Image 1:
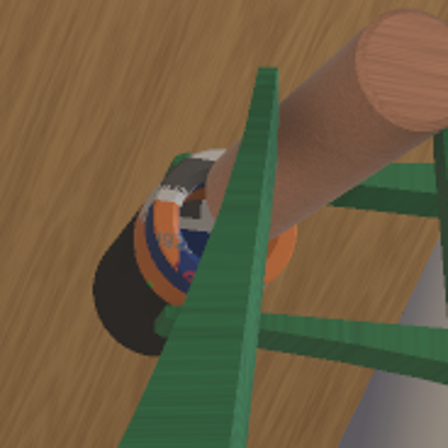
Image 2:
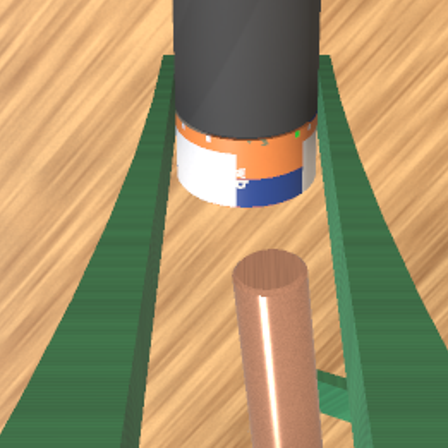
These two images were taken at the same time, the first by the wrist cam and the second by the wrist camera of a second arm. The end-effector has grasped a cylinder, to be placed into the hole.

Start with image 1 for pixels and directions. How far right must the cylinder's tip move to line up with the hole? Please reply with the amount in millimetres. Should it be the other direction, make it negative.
4
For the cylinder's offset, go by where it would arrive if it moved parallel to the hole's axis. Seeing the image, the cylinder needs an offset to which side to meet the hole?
The right
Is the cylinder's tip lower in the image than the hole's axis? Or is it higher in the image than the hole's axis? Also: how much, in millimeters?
lower, 5 mm
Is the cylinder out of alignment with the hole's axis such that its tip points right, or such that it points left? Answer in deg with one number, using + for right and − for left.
0
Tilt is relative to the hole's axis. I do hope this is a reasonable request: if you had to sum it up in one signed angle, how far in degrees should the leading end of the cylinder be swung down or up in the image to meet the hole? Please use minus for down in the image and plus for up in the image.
-5°
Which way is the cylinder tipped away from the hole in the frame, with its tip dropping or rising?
rising
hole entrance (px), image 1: (226, 219)
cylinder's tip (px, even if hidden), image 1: (251, 194)
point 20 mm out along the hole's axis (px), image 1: (264, 180)
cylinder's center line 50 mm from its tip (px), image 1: (377, 98)
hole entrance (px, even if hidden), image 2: (246, 171)
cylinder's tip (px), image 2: (269, 268)
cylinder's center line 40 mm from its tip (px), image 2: (285, 423)
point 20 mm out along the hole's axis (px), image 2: (246, 260)
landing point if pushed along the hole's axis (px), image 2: (270, 161)
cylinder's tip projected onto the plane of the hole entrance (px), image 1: (205, 242)
